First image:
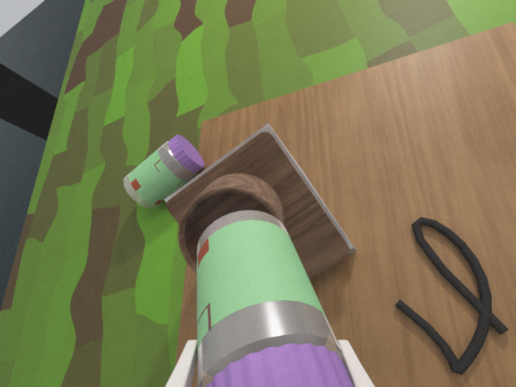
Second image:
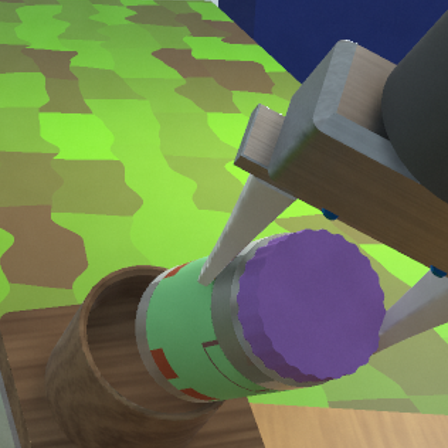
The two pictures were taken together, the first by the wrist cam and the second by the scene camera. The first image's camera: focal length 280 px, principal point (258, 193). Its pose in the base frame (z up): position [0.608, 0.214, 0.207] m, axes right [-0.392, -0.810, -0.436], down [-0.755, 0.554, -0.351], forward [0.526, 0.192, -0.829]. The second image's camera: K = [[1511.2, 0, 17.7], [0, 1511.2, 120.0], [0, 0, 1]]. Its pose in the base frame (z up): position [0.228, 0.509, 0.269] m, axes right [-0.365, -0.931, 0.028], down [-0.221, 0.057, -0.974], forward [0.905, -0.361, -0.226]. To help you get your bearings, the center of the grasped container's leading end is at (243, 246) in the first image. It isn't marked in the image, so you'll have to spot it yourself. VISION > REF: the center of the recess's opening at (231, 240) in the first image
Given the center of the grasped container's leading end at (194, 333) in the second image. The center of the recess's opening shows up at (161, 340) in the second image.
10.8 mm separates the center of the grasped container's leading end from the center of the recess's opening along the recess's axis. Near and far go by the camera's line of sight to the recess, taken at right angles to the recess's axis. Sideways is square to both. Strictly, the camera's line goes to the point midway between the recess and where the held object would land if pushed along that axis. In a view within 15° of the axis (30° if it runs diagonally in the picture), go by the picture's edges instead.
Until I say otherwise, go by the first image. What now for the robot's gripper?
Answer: Swing the grasped container's back end 18° left and 11° toward the camera, pivoting on its leading end. Shift the grasped container 7.6 mm left and 3.7 mm away from the camera. Then slide it straight in.
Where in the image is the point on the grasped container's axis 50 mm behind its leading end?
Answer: (263, 333)
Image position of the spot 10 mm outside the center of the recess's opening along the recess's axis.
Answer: (228, 247)
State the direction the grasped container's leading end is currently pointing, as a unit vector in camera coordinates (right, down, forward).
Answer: [-0.19, -0.50, 0.85]
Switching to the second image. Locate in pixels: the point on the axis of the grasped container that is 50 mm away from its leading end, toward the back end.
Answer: (269, 315)
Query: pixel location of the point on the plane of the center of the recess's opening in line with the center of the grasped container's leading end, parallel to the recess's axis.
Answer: (183, 347)
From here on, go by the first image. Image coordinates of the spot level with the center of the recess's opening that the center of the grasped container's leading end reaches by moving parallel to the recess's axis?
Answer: (245, 238)
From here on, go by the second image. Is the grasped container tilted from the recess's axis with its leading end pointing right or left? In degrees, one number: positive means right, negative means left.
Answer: -18
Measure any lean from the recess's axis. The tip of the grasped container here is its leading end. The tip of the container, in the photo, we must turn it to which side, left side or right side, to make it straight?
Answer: right
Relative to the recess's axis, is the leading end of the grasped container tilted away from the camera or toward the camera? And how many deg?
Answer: away, 12°
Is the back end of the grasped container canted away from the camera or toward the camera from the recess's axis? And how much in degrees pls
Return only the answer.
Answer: toward, 12°
